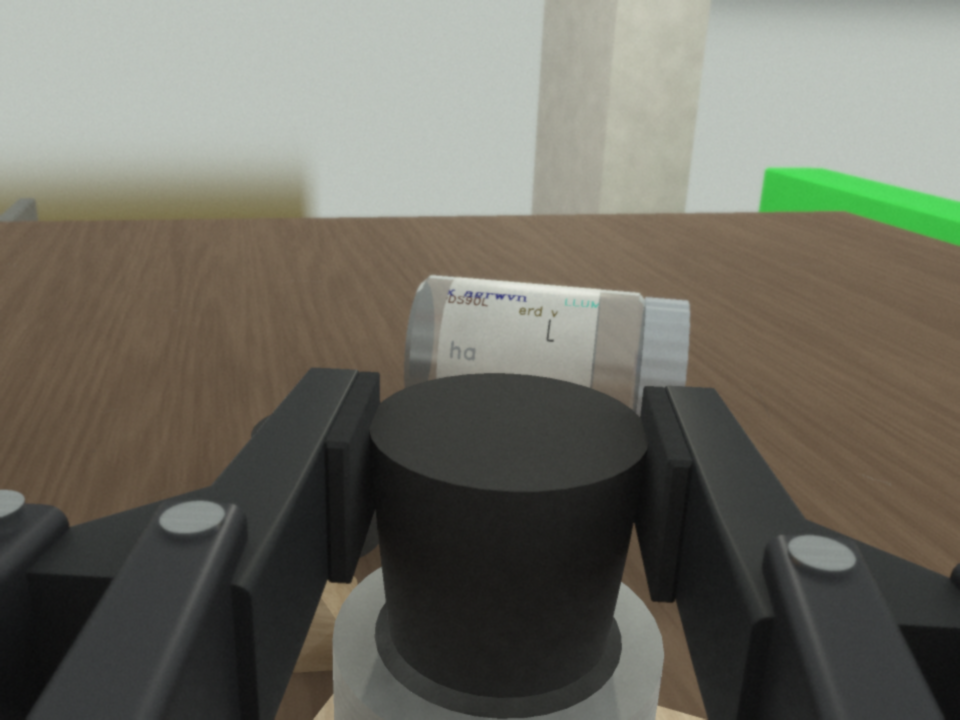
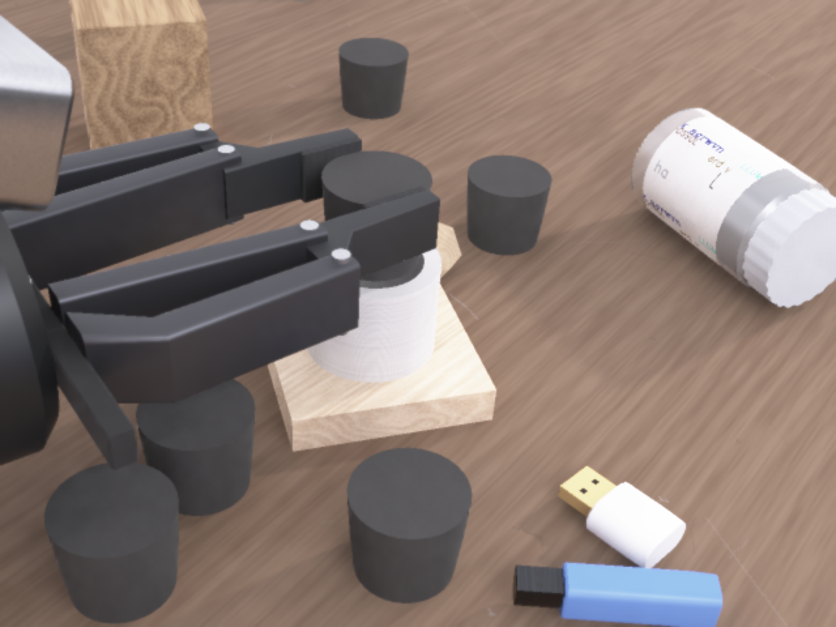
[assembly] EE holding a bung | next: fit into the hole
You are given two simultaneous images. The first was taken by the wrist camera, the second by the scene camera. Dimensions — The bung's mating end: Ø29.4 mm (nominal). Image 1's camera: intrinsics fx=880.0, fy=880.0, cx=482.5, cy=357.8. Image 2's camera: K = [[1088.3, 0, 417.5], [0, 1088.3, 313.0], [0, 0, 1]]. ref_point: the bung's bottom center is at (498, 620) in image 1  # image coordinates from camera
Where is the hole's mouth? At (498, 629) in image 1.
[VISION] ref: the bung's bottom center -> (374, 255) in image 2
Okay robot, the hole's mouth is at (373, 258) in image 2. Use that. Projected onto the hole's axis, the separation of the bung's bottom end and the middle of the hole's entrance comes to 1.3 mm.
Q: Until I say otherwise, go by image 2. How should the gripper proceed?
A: It's lined up and straight, so guide it straight in.

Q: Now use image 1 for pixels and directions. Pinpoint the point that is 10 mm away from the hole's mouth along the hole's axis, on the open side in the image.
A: (502, 559)

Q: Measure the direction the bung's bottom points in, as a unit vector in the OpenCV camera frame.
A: [-0.04, 0.94, 0.35]

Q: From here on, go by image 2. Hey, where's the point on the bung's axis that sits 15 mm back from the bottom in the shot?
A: (375, 211)

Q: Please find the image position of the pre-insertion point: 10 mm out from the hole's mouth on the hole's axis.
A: (374, 230)

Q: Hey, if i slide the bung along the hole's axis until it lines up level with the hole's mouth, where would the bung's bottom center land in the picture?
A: (373, 258)

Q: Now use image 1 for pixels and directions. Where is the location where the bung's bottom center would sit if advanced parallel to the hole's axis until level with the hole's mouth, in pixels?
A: (498, 628)
